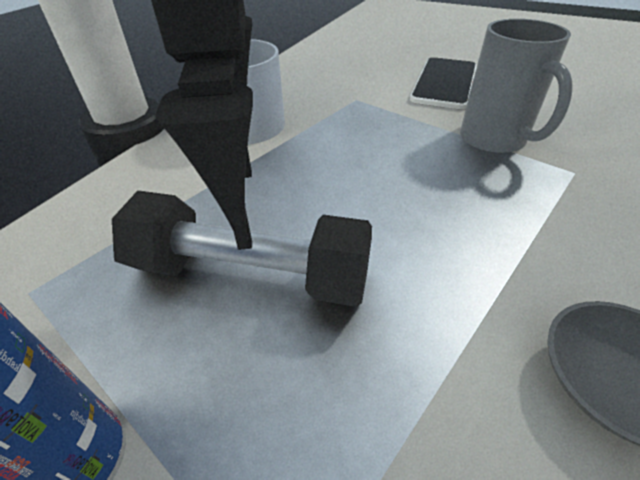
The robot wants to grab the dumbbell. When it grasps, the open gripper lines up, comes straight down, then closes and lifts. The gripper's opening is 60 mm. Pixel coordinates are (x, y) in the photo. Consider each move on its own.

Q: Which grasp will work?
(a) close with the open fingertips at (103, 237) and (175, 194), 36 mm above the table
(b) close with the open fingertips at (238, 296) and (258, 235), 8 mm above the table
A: (b)
